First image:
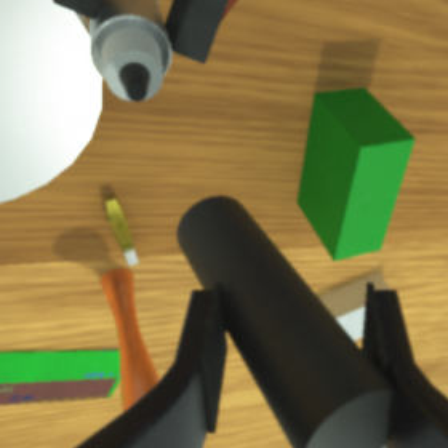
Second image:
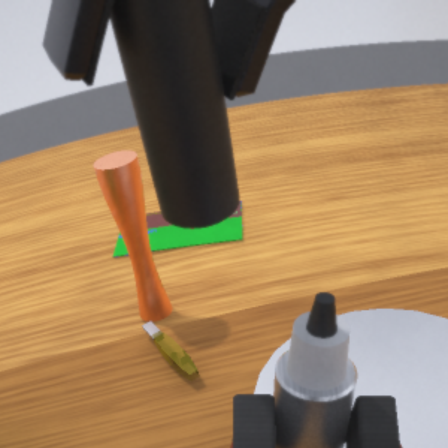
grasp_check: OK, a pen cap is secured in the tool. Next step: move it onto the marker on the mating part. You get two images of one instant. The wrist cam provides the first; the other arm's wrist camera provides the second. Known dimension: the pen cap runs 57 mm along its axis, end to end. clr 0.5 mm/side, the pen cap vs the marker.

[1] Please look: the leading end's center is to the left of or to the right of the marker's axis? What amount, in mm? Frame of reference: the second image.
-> Left, 25.0 mm
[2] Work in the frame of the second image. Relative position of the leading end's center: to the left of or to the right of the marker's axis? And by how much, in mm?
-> Left, 25.0 mm
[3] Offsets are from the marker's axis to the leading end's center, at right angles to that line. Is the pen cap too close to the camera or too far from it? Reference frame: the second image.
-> Too far
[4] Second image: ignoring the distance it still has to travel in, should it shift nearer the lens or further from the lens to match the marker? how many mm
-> nearer the lens, 20.0 mm
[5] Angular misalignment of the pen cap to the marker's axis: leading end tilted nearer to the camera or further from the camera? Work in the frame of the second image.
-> Further
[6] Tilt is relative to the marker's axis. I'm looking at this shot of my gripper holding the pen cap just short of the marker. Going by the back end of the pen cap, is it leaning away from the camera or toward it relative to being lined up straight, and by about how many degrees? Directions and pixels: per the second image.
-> Toward the camera, 11°
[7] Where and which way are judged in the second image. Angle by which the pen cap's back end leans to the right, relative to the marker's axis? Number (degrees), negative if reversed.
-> -6
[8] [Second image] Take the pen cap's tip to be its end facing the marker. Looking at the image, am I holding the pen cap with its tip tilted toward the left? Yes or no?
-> No
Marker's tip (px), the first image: [137, 92]
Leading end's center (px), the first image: [212, 228]
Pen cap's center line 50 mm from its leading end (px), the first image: [328, 397]
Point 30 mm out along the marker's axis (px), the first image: [149, 181]
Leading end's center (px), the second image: [200, 203]
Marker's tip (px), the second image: [325, 297]
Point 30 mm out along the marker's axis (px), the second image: [340, 150]
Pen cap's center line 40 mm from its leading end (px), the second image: [163, 26]
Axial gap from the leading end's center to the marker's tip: 8.7 mm
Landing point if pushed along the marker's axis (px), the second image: [201, 239]
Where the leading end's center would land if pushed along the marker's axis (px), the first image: [206, 204]
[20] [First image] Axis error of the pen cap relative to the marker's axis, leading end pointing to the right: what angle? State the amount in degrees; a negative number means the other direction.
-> -11
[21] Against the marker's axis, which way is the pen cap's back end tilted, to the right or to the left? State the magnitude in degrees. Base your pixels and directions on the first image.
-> Right, 11°
